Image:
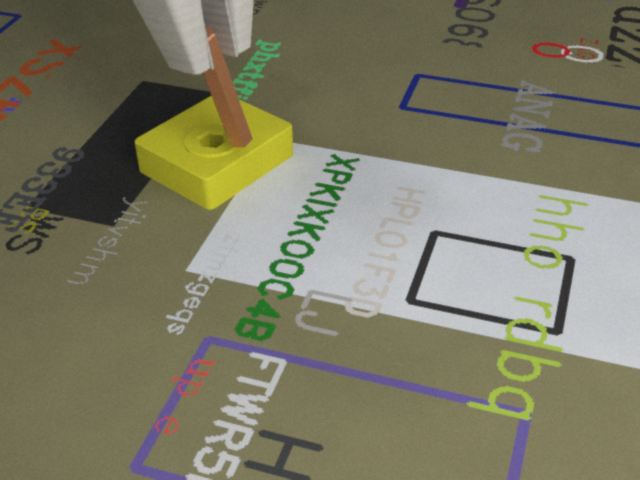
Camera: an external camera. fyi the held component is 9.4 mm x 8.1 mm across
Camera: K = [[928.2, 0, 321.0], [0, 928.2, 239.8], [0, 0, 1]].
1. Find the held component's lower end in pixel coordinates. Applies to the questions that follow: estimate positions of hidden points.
(241, 140)

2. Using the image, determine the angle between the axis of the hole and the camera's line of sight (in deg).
57 degrees

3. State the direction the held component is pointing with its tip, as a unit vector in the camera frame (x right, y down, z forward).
[0.20, 0.62, 0.76]

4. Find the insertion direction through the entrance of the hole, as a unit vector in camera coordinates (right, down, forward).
[0.01, 0.77, 0.64]

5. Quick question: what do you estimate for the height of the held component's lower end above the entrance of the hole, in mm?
6 mm

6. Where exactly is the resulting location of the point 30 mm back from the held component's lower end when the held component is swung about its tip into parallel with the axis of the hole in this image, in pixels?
(235, 67)

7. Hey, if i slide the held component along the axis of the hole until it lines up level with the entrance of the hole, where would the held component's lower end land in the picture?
(242, 153)

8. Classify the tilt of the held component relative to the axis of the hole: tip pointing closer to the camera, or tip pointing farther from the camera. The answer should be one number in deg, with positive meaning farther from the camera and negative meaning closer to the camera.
9

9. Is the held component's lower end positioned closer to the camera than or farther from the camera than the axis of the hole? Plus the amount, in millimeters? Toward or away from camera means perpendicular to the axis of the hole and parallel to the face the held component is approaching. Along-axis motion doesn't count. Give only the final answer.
Closer, 11 mm

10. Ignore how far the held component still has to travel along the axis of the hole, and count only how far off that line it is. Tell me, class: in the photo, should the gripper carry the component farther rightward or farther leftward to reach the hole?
It should carry it farther leftward.
